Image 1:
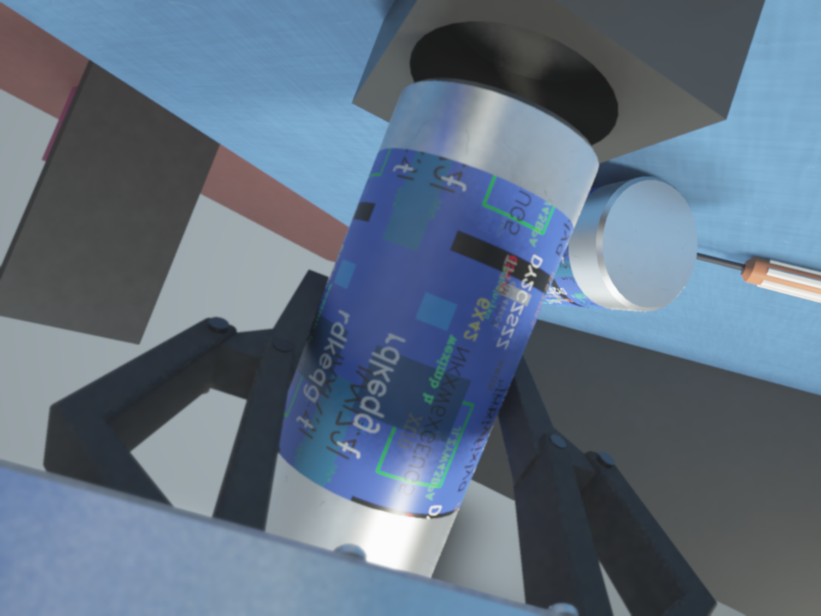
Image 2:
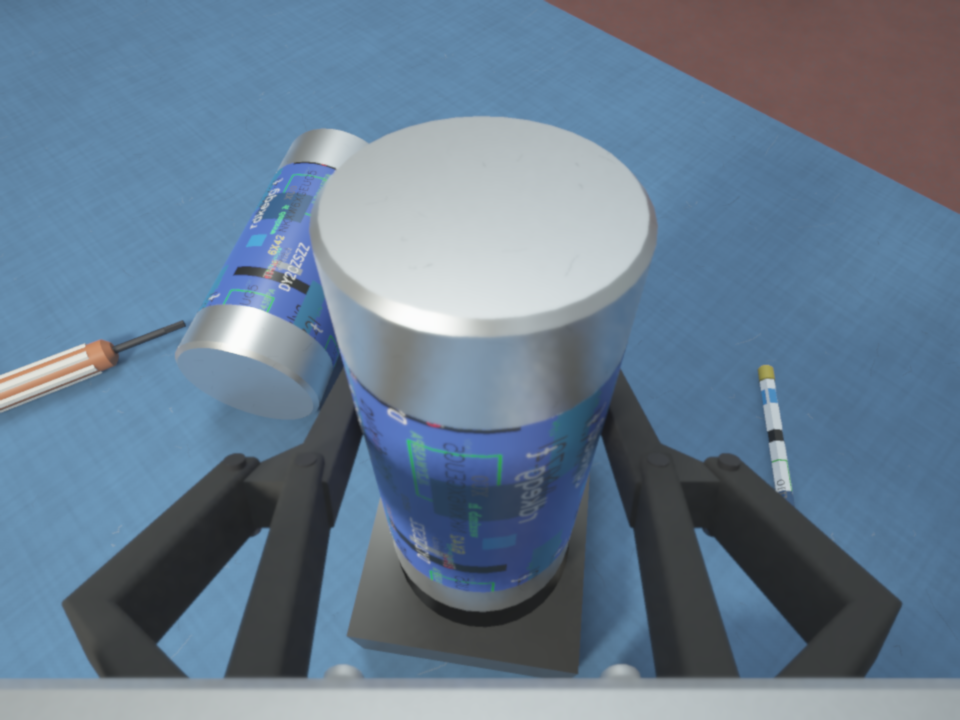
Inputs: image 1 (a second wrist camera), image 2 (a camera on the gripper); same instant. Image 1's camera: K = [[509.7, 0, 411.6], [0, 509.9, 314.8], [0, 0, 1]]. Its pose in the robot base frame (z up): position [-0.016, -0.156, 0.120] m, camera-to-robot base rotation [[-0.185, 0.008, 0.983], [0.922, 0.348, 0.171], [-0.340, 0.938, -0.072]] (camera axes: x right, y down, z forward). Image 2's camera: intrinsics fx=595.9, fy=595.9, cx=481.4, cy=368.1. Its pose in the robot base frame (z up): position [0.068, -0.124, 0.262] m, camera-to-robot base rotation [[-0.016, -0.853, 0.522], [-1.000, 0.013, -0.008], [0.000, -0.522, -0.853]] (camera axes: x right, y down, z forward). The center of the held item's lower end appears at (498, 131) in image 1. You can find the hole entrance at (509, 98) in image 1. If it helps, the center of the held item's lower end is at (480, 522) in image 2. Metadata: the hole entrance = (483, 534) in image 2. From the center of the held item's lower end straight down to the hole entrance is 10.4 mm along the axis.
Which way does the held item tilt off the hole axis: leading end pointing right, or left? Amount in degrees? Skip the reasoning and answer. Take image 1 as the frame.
2° right

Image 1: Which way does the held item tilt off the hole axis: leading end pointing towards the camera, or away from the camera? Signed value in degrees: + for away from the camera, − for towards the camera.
-7

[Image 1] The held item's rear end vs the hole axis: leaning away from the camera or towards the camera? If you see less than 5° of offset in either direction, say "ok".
Away

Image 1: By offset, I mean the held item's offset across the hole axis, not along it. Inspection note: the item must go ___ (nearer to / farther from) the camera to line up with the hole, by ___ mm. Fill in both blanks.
Nearer to, 2 mm

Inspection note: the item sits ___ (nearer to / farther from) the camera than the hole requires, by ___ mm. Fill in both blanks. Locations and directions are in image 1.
Farther from, 2 mm

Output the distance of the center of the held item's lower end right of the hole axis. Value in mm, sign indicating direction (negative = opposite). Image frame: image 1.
0
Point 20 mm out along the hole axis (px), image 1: (487, 157)
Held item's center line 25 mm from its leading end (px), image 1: (468, 207)
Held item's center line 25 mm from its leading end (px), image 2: (481, 490)
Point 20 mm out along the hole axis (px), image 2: (483, 518)
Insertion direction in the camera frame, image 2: [0.00, 0.52, 0.85]
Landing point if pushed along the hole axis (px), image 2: (480, 530)
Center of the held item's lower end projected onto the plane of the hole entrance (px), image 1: (509, 101)
